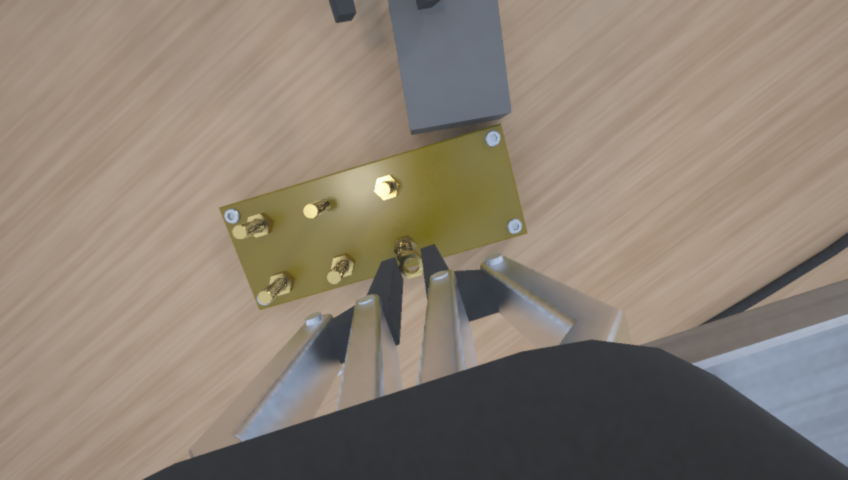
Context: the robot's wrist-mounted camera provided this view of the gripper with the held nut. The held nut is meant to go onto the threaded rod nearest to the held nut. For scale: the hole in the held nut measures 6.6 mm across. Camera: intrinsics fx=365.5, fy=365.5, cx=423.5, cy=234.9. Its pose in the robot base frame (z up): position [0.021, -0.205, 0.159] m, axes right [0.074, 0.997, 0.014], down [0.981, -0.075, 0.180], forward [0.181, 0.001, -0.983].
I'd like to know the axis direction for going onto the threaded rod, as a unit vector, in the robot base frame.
[0.00, 0.00, -1.00]
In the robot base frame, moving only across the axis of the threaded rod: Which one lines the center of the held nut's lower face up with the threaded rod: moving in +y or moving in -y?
-y
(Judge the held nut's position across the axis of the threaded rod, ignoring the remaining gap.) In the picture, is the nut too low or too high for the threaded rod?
It's too low in the picture.
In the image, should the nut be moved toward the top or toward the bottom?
Top
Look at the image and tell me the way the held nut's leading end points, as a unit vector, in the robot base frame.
[0.02, 0.03, -1.00]
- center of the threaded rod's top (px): [403, 257]
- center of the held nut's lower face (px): [411, 262]
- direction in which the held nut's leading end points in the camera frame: [0.01, -0.17, 0.99]
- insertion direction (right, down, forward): [-0.01, -0.18, 0.98]
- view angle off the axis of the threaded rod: 14 deg
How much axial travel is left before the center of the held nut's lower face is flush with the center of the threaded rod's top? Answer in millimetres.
Can't tell exactly from nearly end-on: roughly 0 to 11 mm. A side view would settle it.
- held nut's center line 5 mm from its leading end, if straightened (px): [411, 266]
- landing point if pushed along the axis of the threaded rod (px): [411, 262]
